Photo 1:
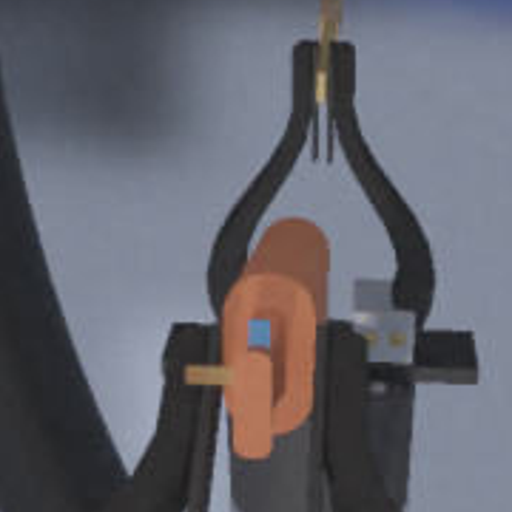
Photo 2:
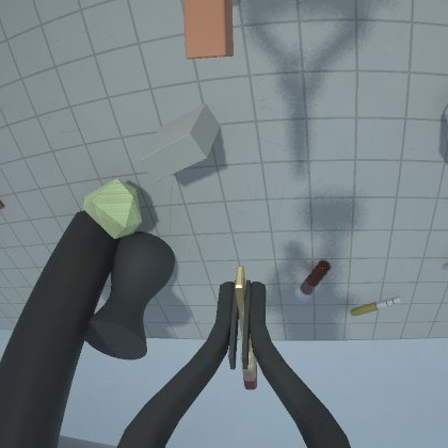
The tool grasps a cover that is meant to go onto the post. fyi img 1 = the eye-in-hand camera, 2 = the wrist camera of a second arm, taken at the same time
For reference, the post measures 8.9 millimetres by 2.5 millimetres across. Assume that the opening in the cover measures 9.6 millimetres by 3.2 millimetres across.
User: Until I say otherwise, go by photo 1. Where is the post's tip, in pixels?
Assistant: (321, 88)

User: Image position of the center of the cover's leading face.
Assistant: (300, 259)

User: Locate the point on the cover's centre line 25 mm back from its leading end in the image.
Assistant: (289, 292)

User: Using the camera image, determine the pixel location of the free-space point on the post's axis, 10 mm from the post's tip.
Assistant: (319, 102)

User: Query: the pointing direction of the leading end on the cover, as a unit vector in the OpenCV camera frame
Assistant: [0.02, -0.30, 0.95]

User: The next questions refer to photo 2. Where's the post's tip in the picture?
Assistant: (239, 275)

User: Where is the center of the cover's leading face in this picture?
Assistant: (211, 57)

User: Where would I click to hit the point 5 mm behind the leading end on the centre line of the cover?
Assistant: (210, 31)

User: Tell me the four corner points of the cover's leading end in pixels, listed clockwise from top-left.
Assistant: (185, 59), (199, 58), (226, 56), (234, 56)

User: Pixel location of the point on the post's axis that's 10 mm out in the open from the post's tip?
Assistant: (237, 254)

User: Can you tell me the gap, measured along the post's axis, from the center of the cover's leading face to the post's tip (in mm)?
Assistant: 72

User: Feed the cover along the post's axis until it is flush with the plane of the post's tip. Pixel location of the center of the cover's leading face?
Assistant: (236, 293)

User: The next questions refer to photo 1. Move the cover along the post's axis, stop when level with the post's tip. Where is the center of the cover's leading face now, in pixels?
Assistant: (318, 114)

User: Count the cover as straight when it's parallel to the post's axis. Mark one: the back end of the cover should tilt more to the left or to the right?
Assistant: right

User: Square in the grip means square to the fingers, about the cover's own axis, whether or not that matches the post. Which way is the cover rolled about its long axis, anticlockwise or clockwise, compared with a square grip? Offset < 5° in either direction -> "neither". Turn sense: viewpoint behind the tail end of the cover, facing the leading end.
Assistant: neither

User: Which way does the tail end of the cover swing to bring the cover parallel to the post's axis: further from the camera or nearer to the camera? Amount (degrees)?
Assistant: 18° further

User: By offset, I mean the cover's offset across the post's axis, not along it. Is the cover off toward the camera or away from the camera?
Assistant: away from the camera

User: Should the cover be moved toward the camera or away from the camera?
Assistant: toward the camera
